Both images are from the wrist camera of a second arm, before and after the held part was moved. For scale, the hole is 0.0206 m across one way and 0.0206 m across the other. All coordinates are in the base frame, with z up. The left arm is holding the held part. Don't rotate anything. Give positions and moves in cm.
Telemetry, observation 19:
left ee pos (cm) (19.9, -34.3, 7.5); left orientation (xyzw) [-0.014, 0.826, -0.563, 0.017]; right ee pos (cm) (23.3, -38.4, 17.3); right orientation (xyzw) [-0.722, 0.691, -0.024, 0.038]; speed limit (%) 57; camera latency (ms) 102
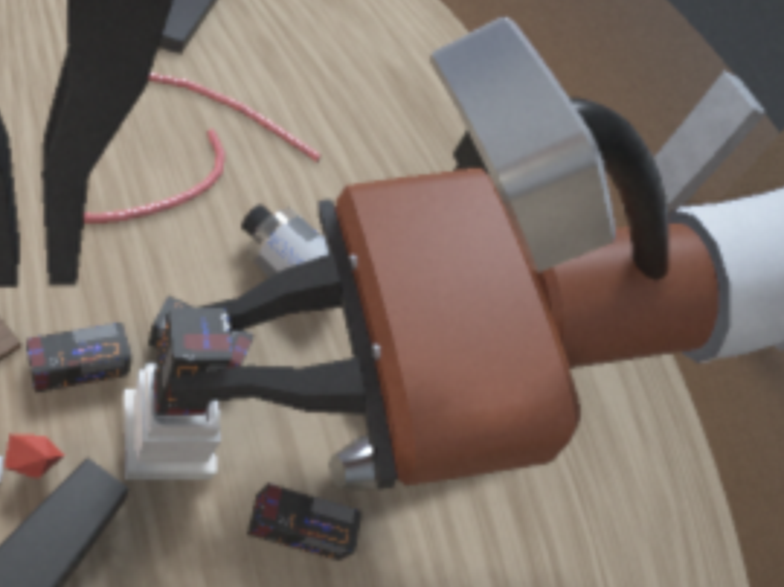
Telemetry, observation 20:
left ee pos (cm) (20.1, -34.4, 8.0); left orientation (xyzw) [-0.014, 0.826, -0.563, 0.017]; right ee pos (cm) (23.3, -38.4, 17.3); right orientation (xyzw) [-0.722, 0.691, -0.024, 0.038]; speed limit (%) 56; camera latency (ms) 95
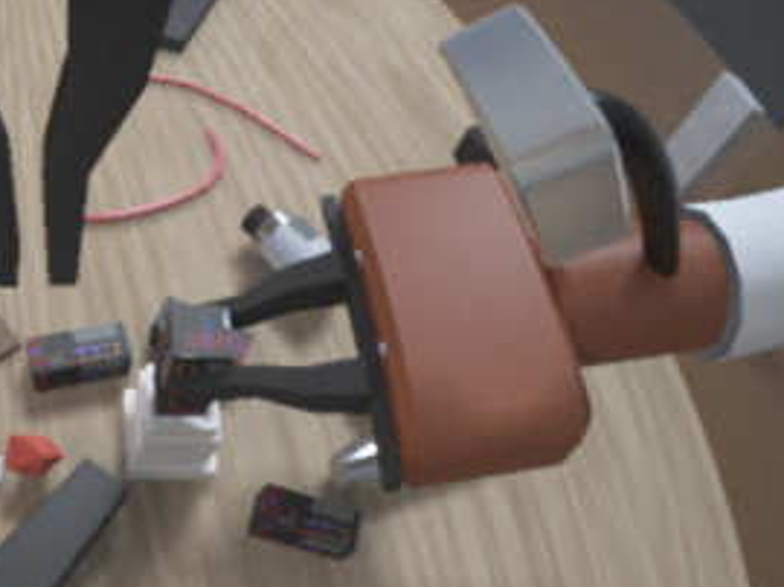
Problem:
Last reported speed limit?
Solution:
56%

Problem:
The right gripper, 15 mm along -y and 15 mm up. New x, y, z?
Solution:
(23.3, -39.9, 18.8)
